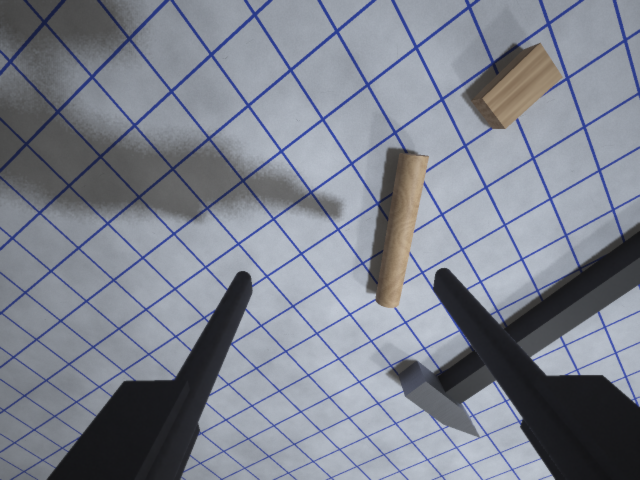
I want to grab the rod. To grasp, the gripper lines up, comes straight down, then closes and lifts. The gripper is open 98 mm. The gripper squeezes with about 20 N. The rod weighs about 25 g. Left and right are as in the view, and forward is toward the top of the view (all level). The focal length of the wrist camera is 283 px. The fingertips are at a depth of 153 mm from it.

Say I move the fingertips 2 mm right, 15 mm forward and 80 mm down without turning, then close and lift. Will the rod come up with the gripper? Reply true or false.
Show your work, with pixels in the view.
Open fingertips: (275, 215) and (400, 212)
Their height above the table: 9 mm
Way in: a finger hits the rod at (408, 207).
Answer: false
